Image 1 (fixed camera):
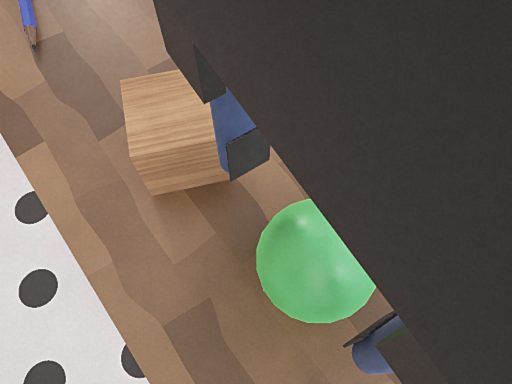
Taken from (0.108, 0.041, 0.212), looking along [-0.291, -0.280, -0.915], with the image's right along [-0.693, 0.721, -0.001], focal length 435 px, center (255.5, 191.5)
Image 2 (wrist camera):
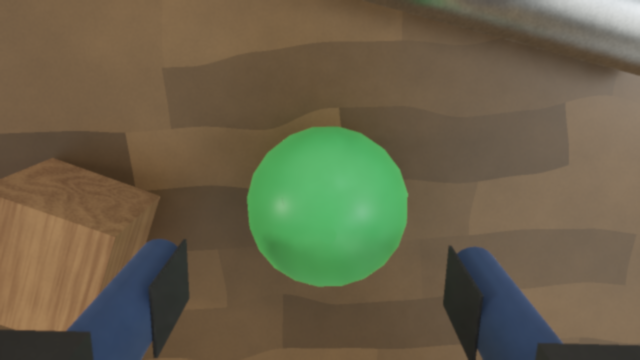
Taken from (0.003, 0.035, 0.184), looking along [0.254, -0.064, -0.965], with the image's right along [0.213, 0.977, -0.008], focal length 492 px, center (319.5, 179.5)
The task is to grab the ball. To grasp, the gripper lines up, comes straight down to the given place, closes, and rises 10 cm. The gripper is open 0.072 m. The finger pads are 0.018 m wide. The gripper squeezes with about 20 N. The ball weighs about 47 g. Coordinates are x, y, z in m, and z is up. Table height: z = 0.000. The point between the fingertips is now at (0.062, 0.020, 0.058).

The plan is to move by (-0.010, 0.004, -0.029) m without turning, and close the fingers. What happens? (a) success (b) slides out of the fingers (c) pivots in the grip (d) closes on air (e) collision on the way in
a

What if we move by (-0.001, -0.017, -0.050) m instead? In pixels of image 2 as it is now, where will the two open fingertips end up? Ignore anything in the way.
(179, 218) and (369, 222)

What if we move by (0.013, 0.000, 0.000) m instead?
(200, 309) and (452, 315)

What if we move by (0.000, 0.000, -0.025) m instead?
(208, 236) and (427, 241)
